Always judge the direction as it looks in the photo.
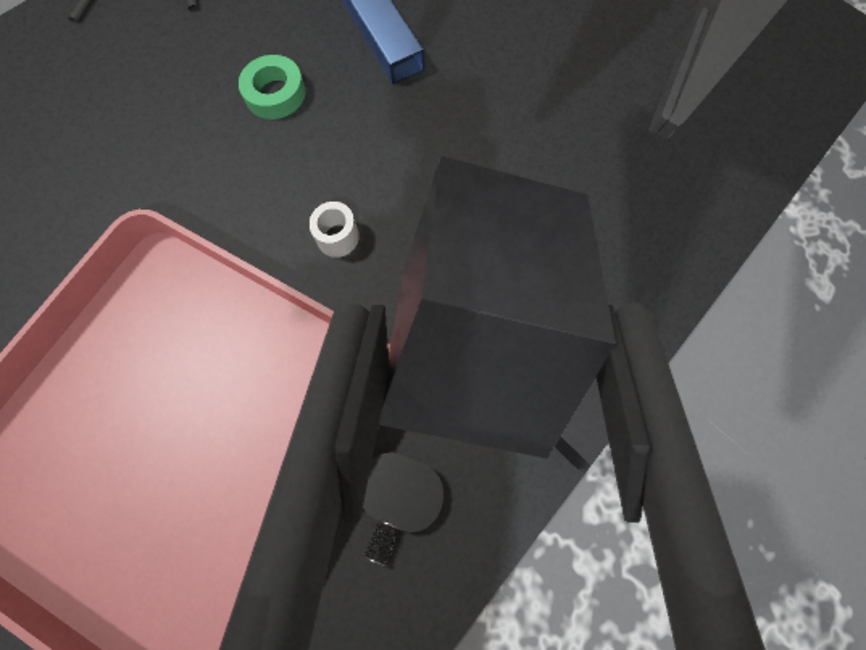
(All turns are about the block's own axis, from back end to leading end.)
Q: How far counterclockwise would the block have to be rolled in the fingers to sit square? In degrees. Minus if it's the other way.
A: +17
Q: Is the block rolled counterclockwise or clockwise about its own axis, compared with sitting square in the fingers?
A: Clockwise
